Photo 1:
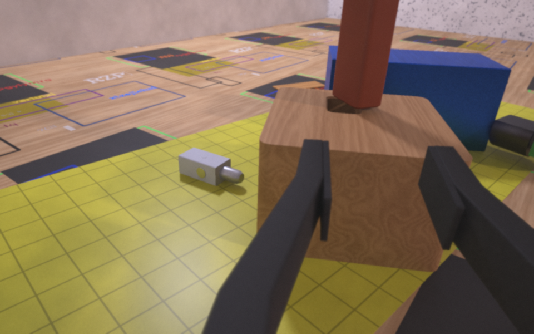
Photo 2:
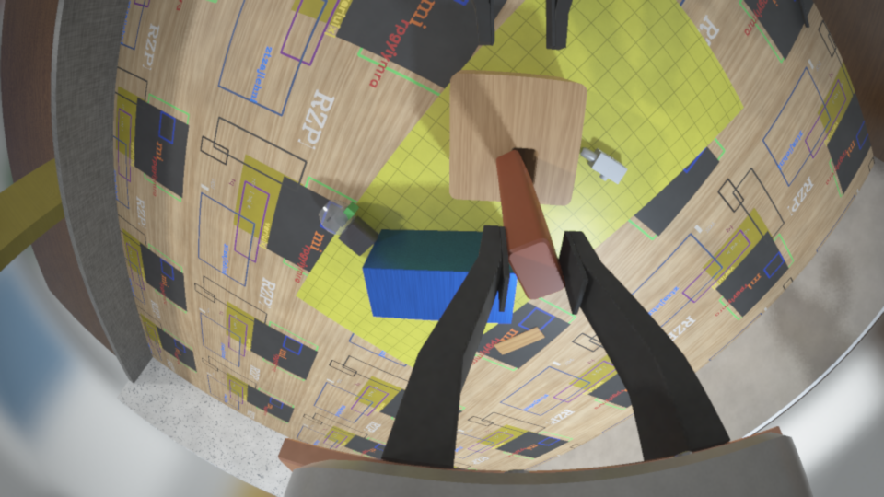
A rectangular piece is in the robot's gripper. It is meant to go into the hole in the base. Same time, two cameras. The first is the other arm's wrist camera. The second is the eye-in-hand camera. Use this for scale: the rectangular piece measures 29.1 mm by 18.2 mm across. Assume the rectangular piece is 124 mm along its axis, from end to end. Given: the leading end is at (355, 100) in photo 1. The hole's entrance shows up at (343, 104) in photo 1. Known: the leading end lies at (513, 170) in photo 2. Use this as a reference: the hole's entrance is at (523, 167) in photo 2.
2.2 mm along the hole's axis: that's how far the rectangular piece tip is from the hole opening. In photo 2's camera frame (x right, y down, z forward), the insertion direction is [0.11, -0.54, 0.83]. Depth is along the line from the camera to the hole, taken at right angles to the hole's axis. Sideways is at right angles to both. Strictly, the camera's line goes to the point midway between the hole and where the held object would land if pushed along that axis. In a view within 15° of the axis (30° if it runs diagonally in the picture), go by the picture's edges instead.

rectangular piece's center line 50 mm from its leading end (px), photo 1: (368, 11)
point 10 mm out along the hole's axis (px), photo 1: (345, 88)
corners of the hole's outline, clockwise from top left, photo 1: (327, 96), (357, 98), (360, 114), (327, 111)
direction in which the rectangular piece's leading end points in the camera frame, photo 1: [-0.04, 0.89, 0.46]
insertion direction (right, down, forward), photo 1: [-0.04, 0.89, 0.46]
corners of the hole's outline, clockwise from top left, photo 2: (512, 147), (537, 149), (533, 186), (509, 184)
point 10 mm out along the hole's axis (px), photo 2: (524, 172)
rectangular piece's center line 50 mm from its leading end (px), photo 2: (520, 198)
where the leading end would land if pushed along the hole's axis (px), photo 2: (513, 169)
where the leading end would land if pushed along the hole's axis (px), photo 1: (354, 104)
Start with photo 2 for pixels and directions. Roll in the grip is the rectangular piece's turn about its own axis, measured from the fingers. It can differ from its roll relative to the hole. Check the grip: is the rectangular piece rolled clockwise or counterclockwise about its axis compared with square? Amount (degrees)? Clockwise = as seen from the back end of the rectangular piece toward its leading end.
counterclockwise, 29.3°
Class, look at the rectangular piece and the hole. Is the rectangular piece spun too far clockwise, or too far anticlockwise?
anticlockwise
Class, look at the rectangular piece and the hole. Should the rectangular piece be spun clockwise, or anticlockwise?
clockwise
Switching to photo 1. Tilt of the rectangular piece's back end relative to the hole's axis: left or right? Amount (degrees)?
0.0°
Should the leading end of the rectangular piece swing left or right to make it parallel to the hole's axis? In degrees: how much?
0.0°
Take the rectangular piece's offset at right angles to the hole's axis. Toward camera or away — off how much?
2.6 mm away from the camera.
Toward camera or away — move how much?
2.6 mm toward the camera.
